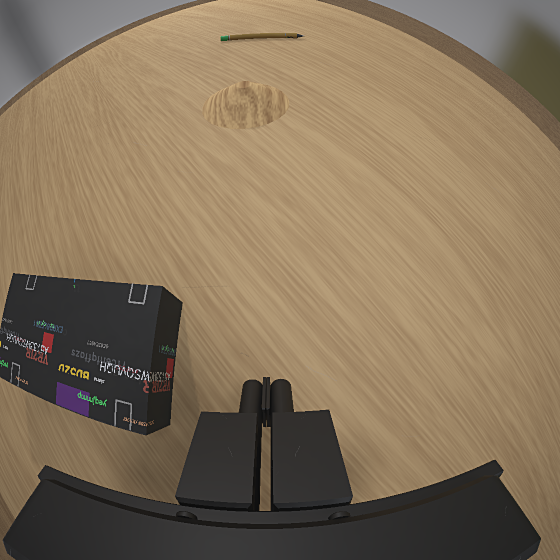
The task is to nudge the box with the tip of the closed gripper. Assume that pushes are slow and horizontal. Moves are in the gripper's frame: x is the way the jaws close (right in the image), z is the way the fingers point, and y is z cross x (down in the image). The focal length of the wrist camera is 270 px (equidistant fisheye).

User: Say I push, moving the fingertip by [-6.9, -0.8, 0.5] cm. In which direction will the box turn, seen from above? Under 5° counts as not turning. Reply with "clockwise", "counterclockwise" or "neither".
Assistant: neither
